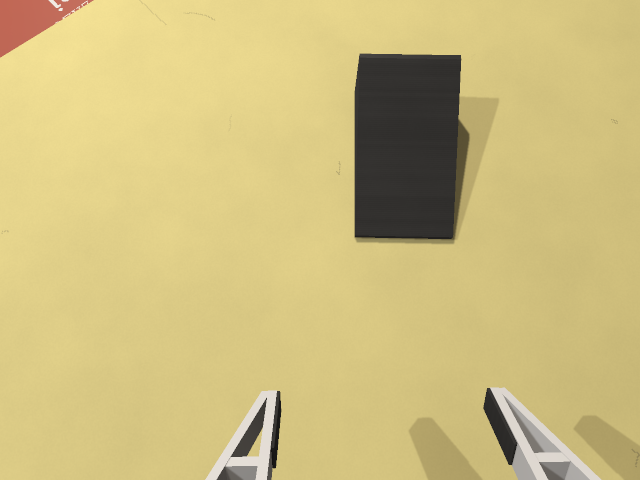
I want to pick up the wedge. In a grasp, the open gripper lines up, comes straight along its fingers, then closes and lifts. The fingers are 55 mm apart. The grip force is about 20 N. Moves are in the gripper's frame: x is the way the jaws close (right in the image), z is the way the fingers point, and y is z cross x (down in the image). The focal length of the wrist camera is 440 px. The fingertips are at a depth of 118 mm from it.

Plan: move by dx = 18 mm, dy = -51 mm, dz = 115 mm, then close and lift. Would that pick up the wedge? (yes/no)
yes

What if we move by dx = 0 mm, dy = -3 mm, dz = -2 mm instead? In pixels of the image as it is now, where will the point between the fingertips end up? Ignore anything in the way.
(384, 395)

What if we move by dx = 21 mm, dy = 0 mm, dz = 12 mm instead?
(449, 367)

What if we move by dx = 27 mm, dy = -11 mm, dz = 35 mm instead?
(451, 295)

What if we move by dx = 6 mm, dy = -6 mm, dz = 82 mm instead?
(370, 246)
